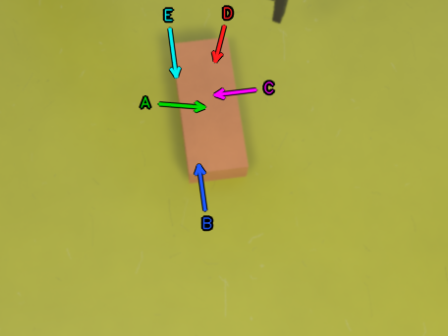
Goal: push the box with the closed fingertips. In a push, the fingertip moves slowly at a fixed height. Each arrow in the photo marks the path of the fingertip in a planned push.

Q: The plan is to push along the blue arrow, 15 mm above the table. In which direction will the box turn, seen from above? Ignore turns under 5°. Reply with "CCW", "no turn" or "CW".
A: no turn
